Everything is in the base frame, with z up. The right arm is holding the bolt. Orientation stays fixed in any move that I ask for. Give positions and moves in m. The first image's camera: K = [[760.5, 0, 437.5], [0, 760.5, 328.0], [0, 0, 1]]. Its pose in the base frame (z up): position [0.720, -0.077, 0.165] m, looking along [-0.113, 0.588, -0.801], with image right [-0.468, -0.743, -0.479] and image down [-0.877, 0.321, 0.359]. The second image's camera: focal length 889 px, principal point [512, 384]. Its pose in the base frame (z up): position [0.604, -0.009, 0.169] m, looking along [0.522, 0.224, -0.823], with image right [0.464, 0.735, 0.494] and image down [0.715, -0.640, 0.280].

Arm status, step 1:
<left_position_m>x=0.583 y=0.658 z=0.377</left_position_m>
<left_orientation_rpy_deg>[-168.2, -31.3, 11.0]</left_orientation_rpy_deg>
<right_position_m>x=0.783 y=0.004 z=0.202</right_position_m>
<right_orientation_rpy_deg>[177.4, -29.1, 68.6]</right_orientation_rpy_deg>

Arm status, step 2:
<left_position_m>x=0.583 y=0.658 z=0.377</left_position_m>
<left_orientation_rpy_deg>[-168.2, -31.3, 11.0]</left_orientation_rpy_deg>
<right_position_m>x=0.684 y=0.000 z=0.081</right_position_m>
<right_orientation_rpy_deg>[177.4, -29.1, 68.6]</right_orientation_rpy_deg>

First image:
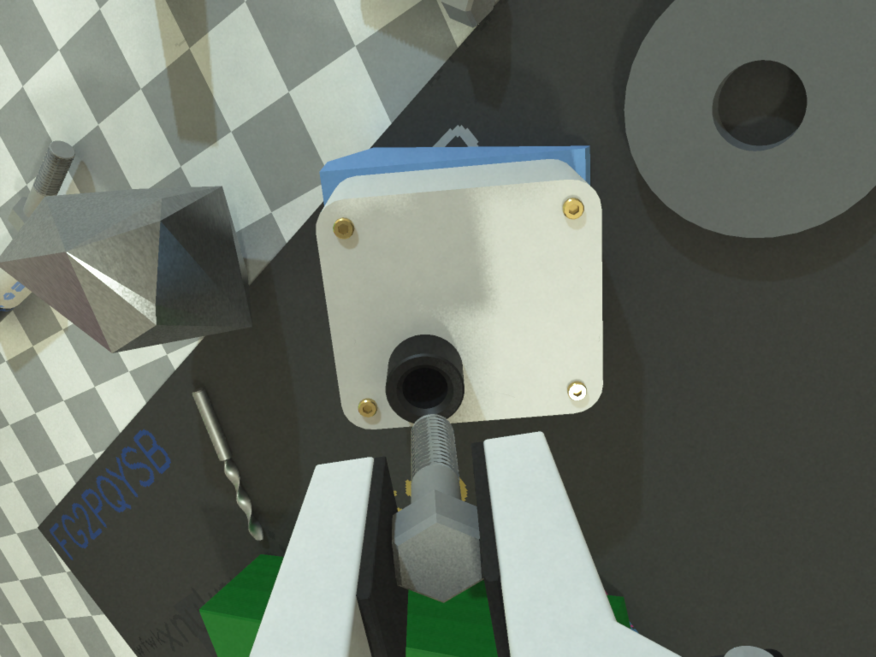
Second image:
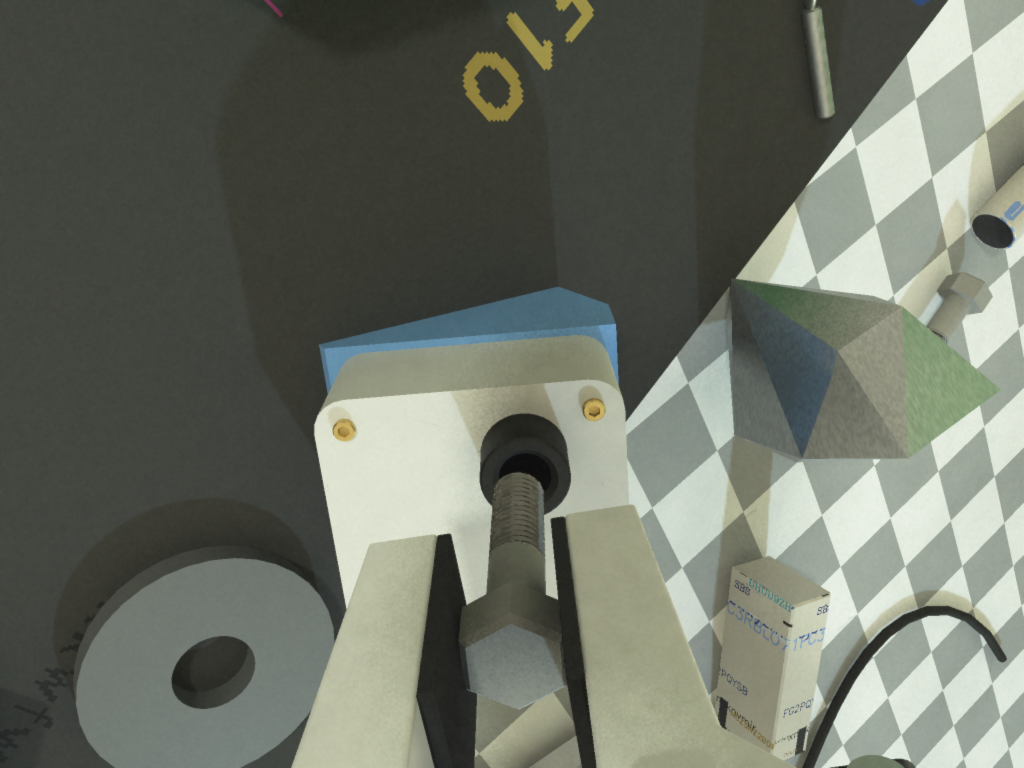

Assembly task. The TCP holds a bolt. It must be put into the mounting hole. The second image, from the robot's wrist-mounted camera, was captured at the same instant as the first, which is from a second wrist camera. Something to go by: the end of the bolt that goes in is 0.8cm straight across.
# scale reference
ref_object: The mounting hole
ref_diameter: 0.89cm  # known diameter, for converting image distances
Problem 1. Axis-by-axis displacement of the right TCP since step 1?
x=-0.099 y=-0.004 z=-0.121
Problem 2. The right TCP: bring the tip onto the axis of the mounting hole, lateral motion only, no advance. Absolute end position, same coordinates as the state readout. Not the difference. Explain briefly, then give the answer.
Now at x=0.684 y=0.000 z=0.081
Move by x=0.003 y=-0.001 z=0.001
x: 0.684 + 0.003 = 0.687
y: 0.000 - 0.001 = -0.001
z: 0.081 + 0.001 = 0.082
Answer: x=0.687 y=-0.001 z=0.082
